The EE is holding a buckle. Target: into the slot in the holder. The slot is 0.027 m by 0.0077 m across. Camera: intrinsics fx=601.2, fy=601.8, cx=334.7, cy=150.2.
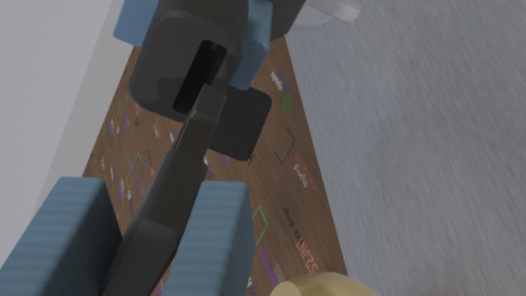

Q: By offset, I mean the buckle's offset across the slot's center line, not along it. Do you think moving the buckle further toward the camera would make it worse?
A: Yes

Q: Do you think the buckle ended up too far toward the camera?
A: Yes

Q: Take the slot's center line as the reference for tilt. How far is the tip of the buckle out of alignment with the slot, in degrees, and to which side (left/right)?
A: 6 degrees, right

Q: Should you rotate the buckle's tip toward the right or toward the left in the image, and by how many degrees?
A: Toward the left, 6°

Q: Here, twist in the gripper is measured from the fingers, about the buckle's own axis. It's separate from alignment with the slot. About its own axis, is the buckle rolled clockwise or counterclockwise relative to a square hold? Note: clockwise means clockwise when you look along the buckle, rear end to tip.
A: clockwise

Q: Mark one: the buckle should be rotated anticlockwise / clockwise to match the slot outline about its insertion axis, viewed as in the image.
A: anticlockwise

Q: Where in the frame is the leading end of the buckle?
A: (198, 121)

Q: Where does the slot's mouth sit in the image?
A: (199, 80)

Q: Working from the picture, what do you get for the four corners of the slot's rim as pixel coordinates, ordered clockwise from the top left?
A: (203, 37), (229, 49), (195, 118), (170, 108)

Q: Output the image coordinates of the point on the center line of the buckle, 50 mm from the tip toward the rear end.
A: (137, 270)

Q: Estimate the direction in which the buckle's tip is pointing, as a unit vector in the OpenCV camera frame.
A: [0.05, -0.60, 0.79]

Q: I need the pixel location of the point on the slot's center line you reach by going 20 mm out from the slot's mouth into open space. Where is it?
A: (189, 120)

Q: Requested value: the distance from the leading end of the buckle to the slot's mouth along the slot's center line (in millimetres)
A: 24.8 mm

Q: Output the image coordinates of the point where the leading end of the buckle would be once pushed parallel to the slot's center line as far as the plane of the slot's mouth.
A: (209, 70)
